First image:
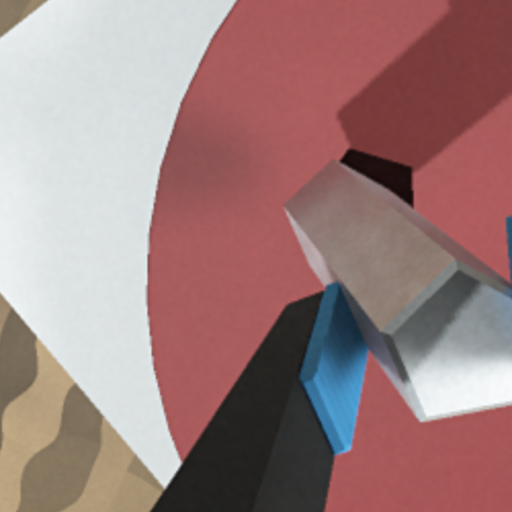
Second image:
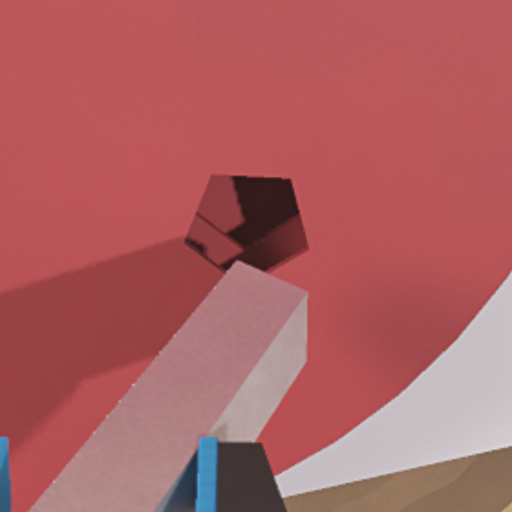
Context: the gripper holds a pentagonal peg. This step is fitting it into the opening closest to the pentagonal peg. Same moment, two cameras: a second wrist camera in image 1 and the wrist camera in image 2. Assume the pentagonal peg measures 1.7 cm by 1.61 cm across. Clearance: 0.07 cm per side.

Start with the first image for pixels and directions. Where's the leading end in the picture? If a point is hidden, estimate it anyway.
(337, 213)

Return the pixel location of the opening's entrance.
(367, 199)

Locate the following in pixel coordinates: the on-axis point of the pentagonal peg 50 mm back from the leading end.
(416, 296)

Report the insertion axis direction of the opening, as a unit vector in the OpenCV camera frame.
[0.05, -0.17, 0.98]

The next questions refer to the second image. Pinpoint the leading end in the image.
(258, 317)

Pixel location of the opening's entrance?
(247, 227)

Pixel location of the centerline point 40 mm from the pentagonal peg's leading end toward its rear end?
(152, 459)

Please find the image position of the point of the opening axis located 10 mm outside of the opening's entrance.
(248, 253)

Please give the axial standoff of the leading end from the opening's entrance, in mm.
20.0 mm

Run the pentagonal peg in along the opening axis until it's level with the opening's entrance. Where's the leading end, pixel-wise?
(256, 260)

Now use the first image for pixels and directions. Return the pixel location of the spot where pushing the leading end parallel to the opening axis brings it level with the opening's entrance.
(349, 174)

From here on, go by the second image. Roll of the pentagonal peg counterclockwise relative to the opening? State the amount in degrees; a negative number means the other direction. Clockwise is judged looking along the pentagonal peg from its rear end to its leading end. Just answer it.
-15

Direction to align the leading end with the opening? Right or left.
left

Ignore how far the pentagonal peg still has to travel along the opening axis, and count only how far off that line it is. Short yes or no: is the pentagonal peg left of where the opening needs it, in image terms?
No

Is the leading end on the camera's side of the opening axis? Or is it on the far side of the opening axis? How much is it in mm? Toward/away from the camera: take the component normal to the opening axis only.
far side, 5.3 mm

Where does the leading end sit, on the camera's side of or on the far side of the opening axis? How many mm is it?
far side, 5.3 mm

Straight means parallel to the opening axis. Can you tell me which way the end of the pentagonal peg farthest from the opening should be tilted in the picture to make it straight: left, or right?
Right

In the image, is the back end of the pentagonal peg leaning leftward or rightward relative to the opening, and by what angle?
Leftward, 19°

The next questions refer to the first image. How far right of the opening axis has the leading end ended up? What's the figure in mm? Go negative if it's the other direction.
-4.2

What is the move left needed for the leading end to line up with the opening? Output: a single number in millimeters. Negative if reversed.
-4.2
